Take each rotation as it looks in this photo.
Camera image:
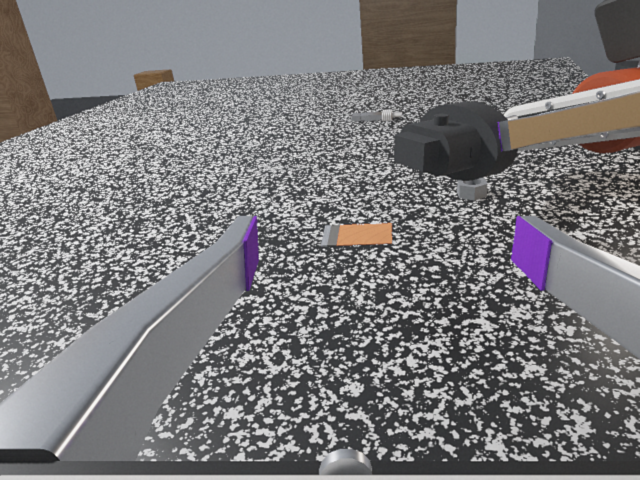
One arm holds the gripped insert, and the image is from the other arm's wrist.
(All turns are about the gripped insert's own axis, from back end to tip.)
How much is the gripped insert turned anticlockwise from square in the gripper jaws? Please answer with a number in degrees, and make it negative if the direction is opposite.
-17.6
